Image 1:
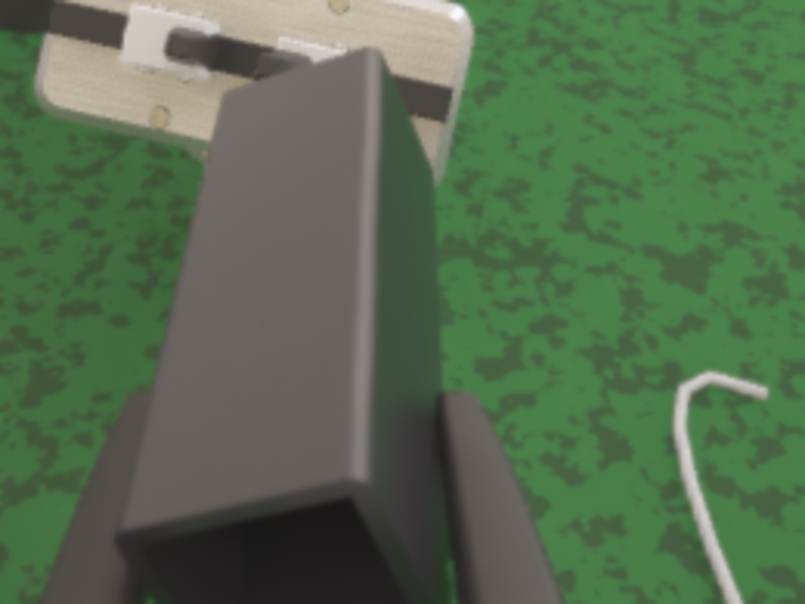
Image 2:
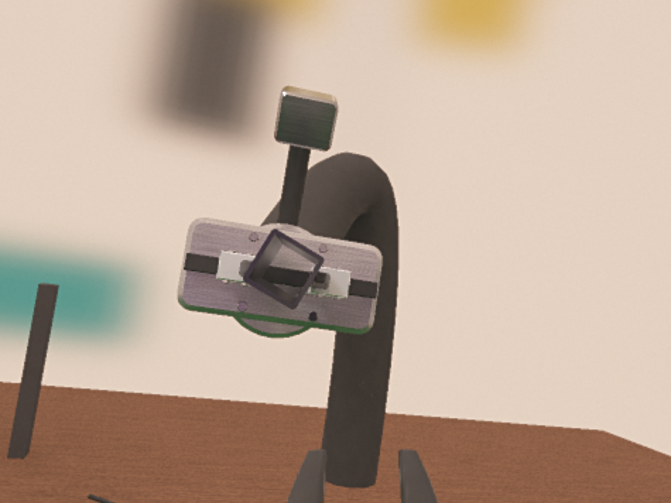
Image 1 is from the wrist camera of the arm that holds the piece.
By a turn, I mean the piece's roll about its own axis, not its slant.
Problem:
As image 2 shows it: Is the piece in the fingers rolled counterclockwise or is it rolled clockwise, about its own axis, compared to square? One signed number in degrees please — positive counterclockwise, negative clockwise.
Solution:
-22
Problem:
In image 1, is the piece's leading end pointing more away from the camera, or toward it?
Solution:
away
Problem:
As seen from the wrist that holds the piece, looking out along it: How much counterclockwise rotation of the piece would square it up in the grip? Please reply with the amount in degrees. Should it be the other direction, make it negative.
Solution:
-22
